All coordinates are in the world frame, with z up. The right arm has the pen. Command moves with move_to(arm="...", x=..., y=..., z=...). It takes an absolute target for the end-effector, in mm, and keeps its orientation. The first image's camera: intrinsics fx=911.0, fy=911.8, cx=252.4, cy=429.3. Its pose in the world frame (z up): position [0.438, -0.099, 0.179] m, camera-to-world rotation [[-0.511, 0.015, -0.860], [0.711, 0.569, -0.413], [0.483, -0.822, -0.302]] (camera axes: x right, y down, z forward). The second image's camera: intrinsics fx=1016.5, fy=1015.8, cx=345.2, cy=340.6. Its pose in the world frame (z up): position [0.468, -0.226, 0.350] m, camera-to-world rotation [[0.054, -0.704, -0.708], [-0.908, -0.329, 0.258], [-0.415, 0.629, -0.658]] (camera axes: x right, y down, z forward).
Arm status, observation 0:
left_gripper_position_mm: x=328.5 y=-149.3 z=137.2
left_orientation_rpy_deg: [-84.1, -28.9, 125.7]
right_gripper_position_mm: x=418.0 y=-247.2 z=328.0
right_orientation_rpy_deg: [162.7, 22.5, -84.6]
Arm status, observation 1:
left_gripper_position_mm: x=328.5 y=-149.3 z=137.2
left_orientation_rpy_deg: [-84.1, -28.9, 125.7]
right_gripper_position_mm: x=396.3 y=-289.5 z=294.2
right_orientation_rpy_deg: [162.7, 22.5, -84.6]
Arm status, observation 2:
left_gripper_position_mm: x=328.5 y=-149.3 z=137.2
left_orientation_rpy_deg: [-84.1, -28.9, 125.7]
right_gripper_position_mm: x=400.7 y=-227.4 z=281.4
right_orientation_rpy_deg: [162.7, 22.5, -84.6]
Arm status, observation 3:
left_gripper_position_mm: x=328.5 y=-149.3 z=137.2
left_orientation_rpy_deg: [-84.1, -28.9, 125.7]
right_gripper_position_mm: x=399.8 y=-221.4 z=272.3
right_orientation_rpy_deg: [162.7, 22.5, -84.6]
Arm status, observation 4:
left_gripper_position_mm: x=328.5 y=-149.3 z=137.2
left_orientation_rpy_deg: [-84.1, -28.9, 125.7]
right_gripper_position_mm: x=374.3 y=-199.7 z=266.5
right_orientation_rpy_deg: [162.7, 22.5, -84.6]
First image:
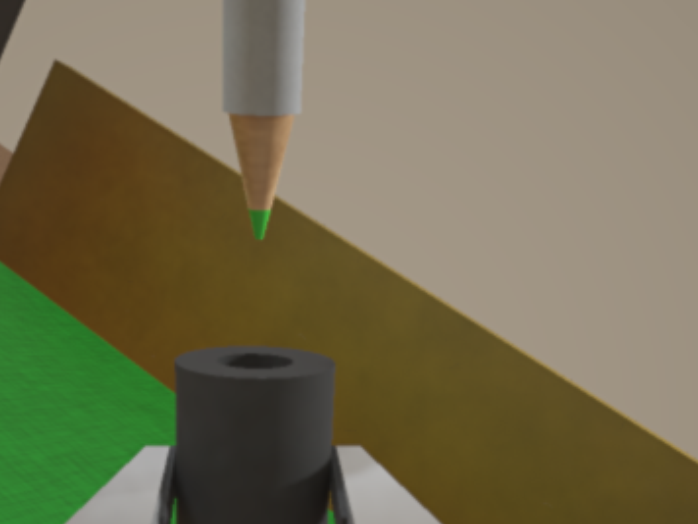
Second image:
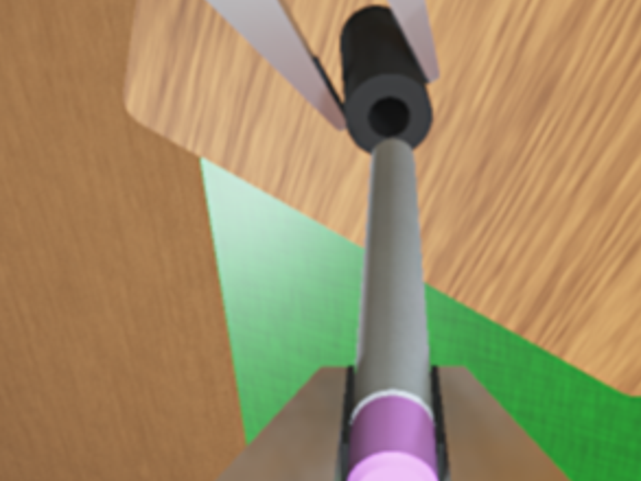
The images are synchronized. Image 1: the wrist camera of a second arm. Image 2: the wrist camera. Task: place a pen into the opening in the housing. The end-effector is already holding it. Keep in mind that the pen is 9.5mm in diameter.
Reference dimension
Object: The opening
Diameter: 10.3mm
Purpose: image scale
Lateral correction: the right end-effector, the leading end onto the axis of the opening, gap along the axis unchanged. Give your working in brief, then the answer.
Now at x=374.3 y=-199.7 z=266.5
Move by x=-0.1 y=-0.2 z=-0.1
x: 374.3 - 0.1 = 374.2
y: -199.7 - 0.2 = -199.9
z: 266.5 - 0.1 = 266.4
So: move_to(arm="right", x=374.2, y=-199.9, z=266.4)

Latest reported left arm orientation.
[-84.1, -28.9, 125.7]
